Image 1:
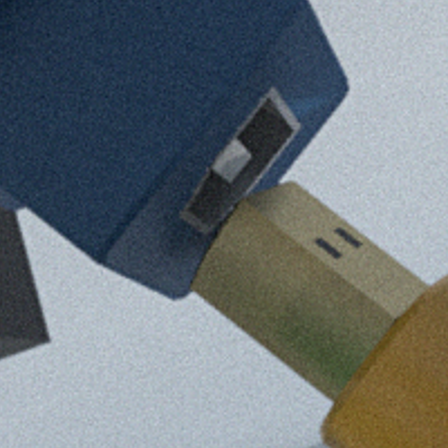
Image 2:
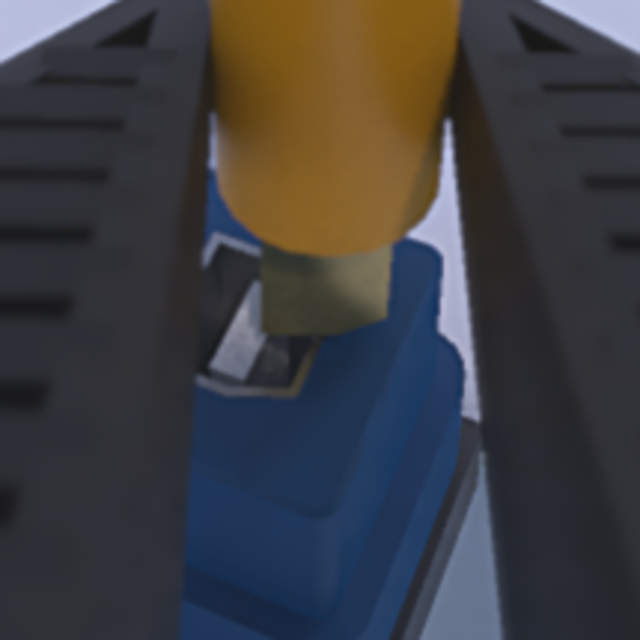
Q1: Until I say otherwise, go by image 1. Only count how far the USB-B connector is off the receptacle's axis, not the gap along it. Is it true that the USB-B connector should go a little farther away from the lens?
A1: No
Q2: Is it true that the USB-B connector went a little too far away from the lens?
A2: Yes
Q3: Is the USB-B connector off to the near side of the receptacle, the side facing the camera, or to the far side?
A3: far
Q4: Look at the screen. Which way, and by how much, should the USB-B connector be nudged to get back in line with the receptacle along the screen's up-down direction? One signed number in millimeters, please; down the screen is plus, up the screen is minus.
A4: -3.4 mm
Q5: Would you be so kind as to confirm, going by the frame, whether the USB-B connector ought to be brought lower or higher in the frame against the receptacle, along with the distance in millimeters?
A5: Higher, 3.4 mm
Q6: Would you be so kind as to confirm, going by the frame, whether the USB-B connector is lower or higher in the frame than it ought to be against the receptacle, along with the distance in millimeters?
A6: Lower, 3.4 mm
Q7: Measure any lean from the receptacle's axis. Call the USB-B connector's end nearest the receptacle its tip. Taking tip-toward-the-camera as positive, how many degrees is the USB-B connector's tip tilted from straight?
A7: 2 degrees
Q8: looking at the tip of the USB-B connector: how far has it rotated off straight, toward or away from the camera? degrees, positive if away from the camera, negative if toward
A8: -2°
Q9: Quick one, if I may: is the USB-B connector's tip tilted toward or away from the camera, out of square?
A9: Toward
